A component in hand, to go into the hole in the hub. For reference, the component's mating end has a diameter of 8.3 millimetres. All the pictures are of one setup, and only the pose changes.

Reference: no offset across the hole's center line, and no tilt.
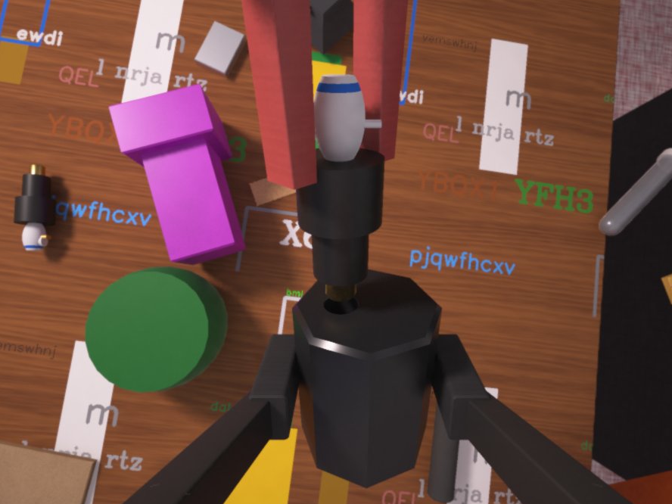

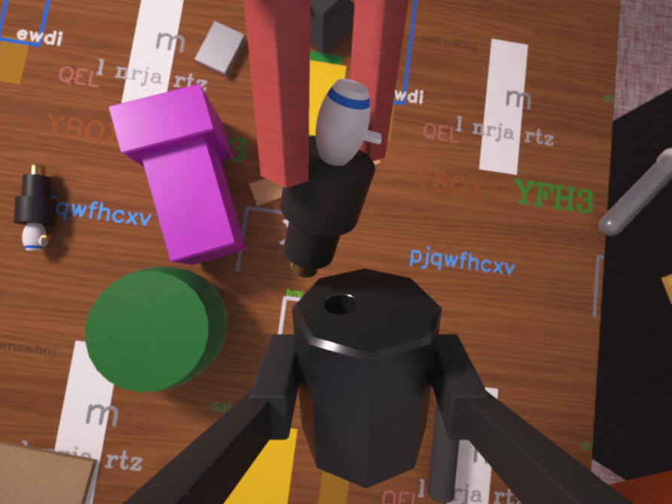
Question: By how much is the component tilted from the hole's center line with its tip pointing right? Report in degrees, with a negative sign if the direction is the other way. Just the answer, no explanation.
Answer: -14

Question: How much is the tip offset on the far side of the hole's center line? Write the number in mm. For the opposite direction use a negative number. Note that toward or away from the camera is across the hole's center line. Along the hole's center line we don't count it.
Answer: 12.3

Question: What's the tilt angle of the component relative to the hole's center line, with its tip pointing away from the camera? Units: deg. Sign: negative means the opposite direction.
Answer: 14
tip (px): [304, 268]
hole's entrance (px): [341, 303]
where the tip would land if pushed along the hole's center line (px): [305, 281]
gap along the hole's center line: 4.8 mm

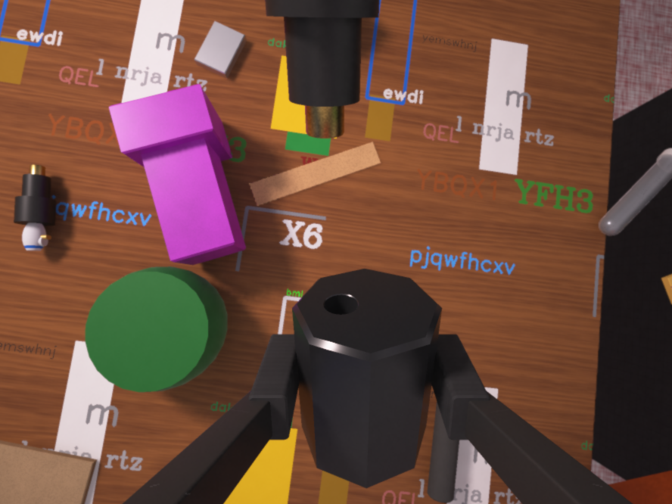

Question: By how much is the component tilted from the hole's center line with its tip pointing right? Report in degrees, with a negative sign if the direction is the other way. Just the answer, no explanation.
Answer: -1

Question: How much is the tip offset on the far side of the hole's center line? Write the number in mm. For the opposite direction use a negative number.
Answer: -3.1

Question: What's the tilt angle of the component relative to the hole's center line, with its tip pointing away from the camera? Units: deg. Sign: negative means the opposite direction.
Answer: 3
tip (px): [325, 133]
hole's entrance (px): [341, 303]
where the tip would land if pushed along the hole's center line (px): [329, 310]
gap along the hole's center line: 47.2 mm
